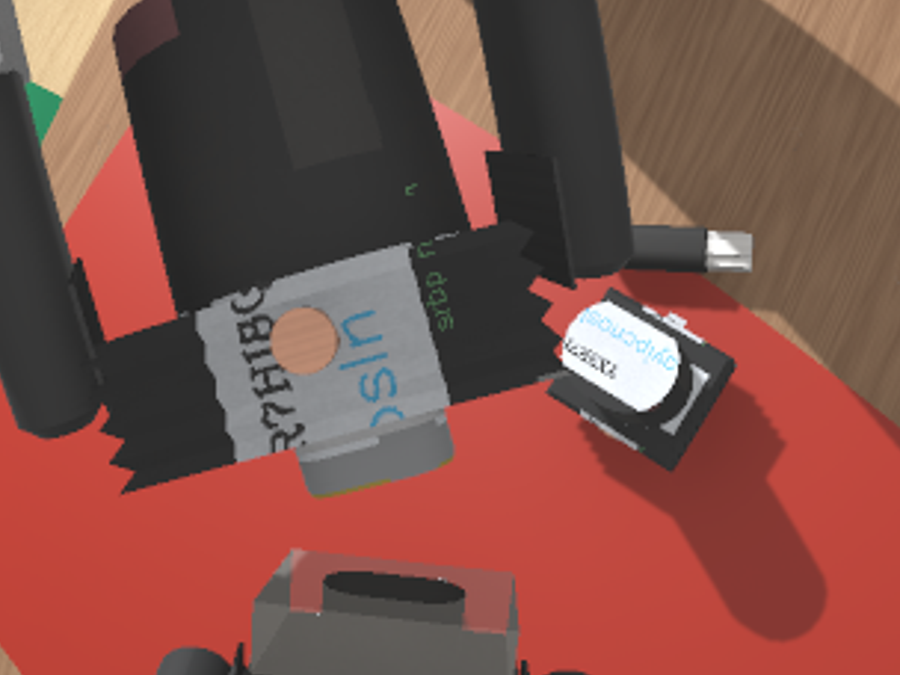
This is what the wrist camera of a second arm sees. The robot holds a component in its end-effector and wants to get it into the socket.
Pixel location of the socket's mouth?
(394, 586)

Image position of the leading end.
(382, 476)

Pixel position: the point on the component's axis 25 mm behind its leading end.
(323, 271)

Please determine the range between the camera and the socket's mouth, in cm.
11.7 cm

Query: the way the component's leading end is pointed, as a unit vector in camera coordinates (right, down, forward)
[0.27, 0.95, 0.16]

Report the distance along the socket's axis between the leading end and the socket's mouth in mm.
15 mm

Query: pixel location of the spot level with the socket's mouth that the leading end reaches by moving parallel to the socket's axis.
(372, 600)

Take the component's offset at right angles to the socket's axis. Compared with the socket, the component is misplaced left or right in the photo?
Left

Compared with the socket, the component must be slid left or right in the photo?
Right

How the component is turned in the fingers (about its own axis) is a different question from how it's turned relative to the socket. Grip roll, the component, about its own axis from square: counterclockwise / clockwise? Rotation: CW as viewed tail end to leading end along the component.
Clockwise

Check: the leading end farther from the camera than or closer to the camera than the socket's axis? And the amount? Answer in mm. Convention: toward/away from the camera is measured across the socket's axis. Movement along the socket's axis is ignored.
6 mm closer

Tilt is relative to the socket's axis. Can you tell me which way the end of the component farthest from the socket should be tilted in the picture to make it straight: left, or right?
Right

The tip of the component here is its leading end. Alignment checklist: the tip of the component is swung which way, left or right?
right

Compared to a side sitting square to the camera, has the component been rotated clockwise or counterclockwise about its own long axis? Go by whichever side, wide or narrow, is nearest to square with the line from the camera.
Clockwise

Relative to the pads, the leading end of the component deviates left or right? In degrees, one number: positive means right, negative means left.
0
